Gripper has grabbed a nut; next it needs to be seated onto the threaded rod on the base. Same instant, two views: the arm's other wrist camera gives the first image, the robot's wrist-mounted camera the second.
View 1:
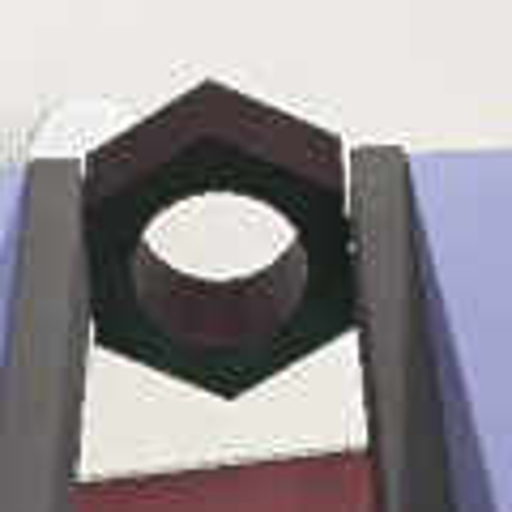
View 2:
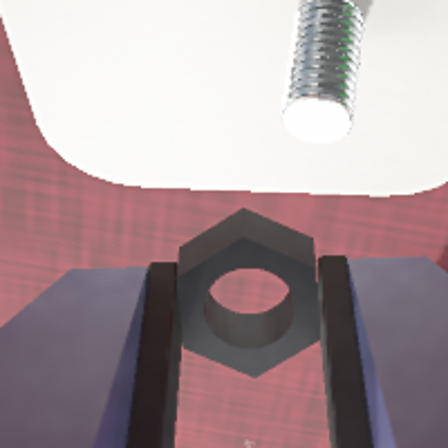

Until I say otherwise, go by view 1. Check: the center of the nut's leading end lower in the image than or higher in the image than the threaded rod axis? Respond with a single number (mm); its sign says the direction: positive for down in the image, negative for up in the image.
2.6

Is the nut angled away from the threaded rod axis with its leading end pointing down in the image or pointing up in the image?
up

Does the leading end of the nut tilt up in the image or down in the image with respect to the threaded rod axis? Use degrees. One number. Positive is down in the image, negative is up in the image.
-29
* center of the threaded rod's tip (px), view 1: [93, 157]
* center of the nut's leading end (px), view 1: [219, 206]
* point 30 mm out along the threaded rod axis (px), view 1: [173, 116]
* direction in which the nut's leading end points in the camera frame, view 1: [0.00, -0.40, 0.92]
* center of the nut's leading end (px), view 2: [249, 275]
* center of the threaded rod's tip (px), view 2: [316, 122]
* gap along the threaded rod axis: 17.1 mm
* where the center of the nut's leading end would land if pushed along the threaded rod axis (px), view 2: [276, 96]
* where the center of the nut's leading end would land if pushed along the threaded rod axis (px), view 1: [167, 217]

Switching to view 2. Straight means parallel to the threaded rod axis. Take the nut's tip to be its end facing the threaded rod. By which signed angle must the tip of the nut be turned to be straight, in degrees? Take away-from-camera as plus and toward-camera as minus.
-30°

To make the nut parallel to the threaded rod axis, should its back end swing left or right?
left

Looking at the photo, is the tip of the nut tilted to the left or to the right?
To the left.
